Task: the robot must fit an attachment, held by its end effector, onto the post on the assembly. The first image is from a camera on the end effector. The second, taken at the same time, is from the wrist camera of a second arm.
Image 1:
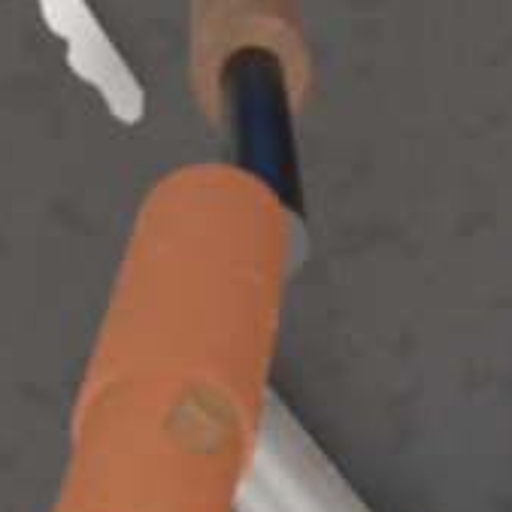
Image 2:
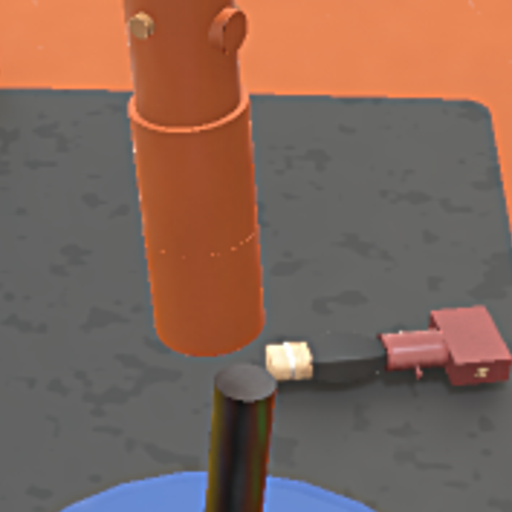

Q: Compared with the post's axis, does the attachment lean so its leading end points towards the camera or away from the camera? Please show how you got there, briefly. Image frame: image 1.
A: If it were straight, the attachment would be seen about 23° from end-on
It's seen about 27° from end-on
Its rear end leans 27 - 23 = 4° away from the camera, so its leading end points towards the camera
Answer: Towards
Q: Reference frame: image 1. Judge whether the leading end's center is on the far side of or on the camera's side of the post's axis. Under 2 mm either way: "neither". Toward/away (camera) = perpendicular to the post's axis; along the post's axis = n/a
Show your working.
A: Image 1: leading end at (213, 236), post at (267, 244)
Image 2: leading end at (209, 324), post at (245, 382)
Let g be the gap along the axis, d the offset away from image 1's camera, and s the offset to the right in image 1
s ≈ -4.0 mm
In image 1 it looks -1.1 mm out along the axis: 0.4 g + 0.92 d + 0.04 s = -1.1
In image 2 it looks 5.6 mm out along the axis: 0.8 g - 0.6 d + 0.03 s = 5.6
Solving: g = 4.8 mm, d = -3.1 mm
Answer: Camera's side
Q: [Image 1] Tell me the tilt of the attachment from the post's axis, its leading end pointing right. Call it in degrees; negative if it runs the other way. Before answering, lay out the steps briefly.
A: Leading end at (213, 236)
30 mm back along its center line: (153, 475)
If it were straight, that would be at (219, 447)
The difference has a component of 68.1 px left
At about 17.29 px/mm, that's 68.1 / 17.29 = 3.9 mm
Its rear end leans asin(3.9 / 30) = 7° that way, so its leading end points right
Answer: +7
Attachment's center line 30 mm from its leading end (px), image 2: (184, 64)
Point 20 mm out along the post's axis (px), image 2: (260, 214)
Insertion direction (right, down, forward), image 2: [0.00, 0.82, 0.57]
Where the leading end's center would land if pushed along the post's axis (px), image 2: (207, 362)
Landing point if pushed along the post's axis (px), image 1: (212, 210)
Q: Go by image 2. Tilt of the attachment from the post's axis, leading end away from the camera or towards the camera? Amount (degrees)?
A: Away, 4°
